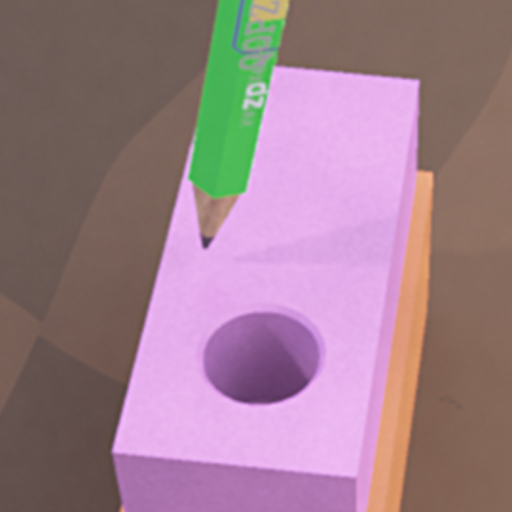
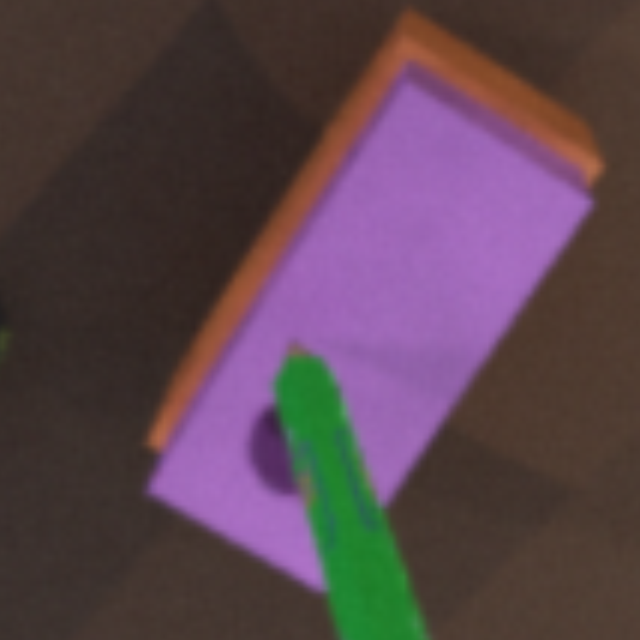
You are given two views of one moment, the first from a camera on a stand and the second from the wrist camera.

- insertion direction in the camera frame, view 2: [-0.05, -0.47, 0.88]
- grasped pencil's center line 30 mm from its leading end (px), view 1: [237, 83]
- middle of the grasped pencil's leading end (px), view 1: [205, 247]

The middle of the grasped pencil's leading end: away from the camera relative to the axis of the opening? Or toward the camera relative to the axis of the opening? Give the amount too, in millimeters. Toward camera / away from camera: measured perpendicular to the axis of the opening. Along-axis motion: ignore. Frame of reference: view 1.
away, 15.5 mm

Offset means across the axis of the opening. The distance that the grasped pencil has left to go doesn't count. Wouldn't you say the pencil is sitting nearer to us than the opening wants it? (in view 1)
No
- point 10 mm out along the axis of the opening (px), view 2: [295, 475]
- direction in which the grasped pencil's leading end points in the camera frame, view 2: [-0.22, -0.52, 0.82]
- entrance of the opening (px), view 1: [261, 354]
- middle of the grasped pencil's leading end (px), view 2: [292, 342]

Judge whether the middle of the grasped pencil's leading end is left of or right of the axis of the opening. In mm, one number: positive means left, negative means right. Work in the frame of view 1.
+5.9
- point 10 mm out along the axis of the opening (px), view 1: [257, 304]
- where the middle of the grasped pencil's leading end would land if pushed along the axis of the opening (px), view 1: [206, 264]

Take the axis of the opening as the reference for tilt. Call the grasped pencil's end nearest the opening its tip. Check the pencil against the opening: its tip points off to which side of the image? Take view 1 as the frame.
Left

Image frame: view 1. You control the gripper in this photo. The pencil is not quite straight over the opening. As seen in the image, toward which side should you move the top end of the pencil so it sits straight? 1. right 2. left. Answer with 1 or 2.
2
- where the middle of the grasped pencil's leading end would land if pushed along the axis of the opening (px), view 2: [294, 335]
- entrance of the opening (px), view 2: [300, 449]
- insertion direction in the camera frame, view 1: [-0.05, 0.61, 0.79]
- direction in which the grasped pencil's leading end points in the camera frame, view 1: [-0.24, 0.61, 0.75]

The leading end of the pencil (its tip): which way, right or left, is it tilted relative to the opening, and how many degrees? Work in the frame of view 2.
Left, 11°

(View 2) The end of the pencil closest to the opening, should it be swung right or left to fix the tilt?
It should be swung right.
